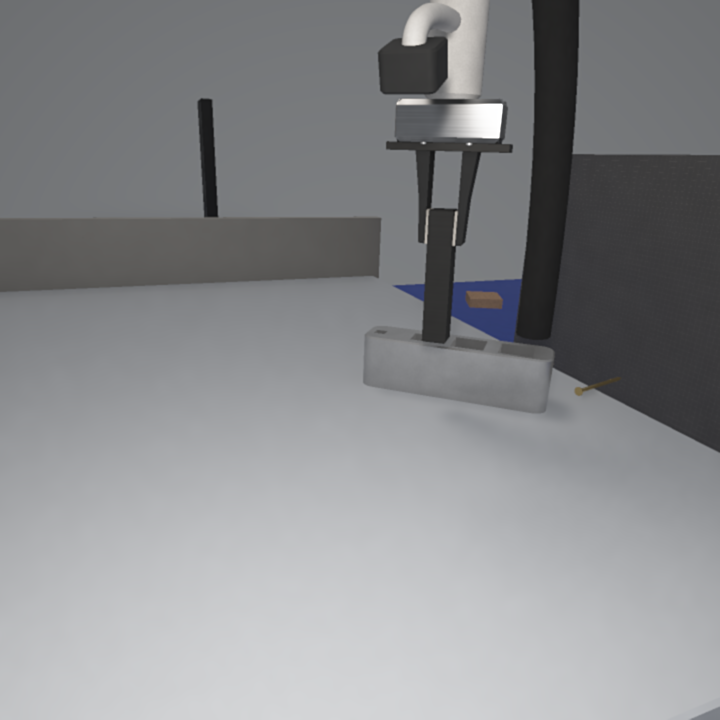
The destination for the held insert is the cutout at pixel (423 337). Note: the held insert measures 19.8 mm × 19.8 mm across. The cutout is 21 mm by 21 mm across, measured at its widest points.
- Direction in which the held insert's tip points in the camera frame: [-0.01, 0.94, 0.33]
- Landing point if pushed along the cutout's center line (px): [434, 353]
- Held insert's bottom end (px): [435, 339]
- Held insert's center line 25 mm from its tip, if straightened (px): [438, 311]
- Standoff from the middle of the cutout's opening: 11.9 mm
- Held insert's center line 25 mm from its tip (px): [437, 311]
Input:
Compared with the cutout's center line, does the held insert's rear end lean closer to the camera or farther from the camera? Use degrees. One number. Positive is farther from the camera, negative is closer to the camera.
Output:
0
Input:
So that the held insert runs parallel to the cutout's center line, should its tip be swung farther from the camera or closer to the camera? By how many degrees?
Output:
0 degrees
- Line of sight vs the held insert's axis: 73 degrees
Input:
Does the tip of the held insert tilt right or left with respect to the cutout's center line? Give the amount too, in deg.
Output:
1 degree right
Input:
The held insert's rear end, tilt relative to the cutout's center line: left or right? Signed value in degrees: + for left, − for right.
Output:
1
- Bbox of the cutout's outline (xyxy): [409, 333, 437, 342]
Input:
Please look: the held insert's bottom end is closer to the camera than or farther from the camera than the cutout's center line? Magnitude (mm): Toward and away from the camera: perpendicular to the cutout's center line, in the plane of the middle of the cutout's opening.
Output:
Unclear from this view: somewhere between 48.0 mm closer and 35.0 mm closer. I'd look again from closer, or from another side.
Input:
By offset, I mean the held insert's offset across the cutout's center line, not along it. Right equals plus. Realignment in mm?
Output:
-10.7 mm
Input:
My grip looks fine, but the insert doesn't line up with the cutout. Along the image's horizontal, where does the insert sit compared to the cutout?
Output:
To the right of it.
